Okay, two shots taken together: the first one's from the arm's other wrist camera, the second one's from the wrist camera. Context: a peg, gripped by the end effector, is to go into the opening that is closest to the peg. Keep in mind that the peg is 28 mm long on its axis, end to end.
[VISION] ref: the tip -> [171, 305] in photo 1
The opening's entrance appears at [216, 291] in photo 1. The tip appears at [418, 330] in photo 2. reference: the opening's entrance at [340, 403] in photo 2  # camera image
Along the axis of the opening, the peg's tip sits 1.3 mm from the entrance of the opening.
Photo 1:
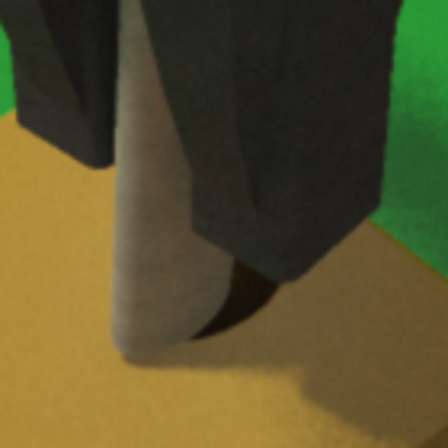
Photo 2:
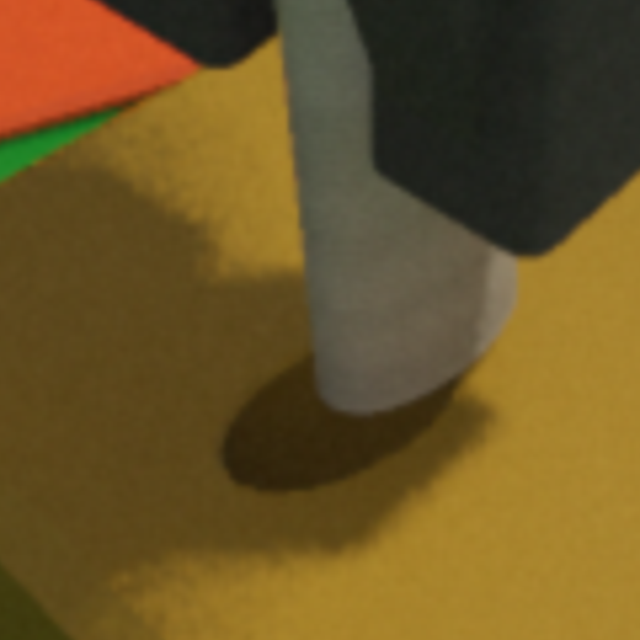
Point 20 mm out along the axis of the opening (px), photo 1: [218, 28]
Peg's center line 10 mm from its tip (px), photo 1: [179, 188]
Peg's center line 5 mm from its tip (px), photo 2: [410, 224]
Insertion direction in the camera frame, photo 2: [0.02, 0.73, 0.68]
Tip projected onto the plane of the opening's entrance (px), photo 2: [418, 354]
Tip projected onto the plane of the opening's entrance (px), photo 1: [171, 319]
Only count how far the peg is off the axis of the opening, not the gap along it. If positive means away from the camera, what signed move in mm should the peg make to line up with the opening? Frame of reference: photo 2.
-2.2 mm
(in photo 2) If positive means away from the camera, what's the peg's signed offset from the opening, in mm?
+2.2 mm
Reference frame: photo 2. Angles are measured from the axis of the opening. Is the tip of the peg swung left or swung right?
It's swung right.
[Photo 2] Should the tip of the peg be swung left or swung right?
It should be swung left.
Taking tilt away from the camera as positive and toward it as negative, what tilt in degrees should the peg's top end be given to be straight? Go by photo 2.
-3°
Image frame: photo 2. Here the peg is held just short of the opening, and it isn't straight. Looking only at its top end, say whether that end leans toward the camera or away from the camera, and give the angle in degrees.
Away from the camera, 3°
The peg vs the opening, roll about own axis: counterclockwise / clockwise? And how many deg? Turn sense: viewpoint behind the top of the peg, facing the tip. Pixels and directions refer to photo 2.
9° counterclockwise
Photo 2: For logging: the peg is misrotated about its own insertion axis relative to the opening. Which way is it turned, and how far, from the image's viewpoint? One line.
counterclockwise 9 degrees
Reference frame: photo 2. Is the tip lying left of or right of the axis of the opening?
Right
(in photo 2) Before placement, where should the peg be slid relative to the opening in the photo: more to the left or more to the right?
It should be slid more to the left.
